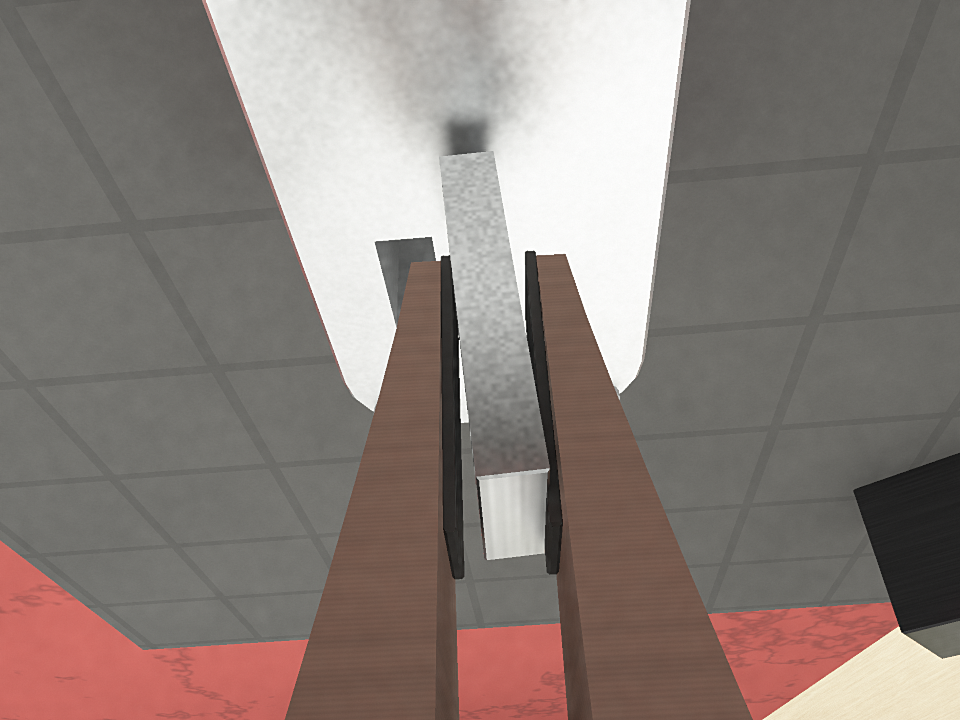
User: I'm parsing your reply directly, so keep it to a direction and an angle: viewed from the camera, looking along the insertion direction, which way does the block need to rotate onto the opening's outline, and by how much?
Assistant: counterclockwise 2°
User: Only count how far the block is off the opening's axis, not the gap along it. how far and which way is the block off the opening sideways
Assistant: 6.3 mm right
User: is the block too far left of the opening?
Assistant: no
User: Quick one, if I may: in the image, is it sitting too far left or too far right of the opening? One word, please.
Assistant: right
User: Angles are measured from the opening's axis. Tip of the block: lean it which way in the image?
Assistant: Right
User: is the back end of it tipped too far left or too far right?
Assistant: right
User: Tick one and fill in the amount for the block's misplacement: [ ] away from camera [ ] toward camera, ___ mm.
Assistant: Toward camera, 14.8 mm
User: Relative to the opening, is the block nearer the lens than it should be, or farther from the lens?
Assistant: Nearer
